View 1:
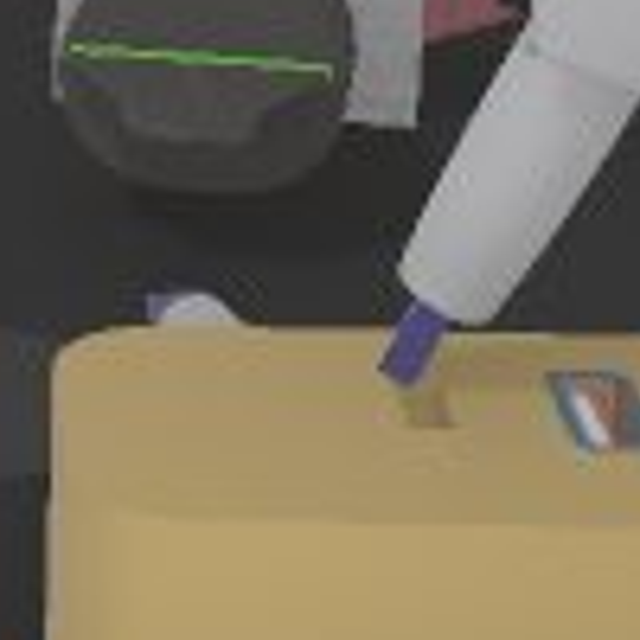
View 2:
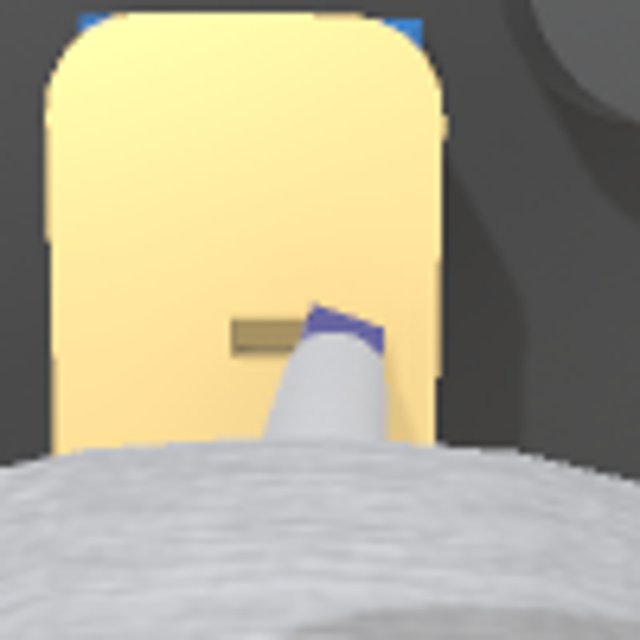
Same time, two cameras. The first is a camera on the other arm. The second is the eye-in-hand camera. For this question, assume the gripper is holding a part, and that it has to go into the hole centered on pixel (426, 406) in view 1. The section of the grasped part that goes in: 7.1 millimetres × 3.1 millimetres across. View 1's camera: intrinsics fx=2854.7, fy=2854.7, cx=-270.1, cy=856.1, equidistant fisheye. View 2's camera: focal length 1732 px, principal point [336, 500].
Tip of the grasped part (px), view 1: [400, 363]
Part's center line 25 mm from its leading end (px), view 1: [556, 107]
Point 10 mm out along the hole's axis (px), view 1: [437, 287]
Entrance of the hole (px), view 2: [274, 338]
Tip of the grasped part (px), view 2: [343, 328]
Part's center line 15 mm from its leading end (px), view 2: [328, 421]
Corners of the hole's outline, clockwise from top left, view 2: [233, 319], [314, 320], [314, 357], [233, 356]
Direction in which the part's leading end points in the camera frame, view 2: [0.09, -0.61, 0.79]
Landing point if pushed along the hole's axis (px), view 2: [343, 326]
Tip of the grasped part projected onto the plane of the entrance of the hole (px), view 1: [400, 373]
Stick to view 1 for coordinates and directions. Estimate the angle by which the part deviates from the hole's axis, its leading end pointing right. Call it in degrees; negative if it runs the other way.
-24
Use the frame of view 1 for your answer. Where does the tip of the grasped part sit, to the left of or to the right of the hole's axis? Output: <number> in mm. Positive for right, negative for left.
-2.3
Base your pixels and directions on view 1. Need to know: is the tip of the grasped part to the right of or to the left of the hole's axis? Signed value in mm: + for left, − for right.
2.3
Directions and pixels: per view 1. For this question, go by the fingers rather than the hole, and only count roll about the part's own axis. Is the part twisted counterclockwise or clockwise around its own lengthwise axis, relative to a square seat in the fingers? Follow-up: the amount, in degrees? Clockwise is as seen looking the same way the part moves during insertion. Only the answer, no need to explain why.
Clockwise, 18°
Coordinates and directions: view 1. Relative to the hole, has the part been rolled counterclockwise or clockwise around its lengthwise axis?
Clockwise
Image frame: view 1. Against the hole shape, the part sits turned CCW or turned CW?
CW
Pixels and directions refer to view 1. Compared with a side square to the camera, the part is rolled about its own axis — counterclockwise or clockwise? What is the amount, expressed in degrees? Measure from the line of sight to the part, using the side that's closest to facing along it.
Hard to tell from this view: somewhere between 4° clockwise and 29° counterclockwise. A closer look or another angle would help.
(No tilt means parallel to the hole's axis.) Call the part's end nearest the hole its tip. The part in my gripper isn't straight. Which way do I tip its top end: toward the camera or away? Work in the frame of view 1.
Away from the camera.
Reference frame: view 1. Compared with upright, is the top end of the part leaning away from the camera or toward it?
toward
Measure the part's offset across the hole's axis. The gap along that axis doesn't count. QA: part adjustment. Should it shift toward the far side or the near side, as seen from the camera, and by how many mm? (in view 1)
Near side, 6.0 mm
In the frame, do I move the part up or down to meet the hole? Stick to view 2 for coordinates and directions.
down
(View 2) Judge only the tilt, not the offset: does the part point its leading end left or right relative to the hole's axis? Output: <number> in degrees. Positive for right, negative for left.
7
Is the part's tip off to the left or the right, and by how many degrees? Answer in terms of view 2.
The right, 7°
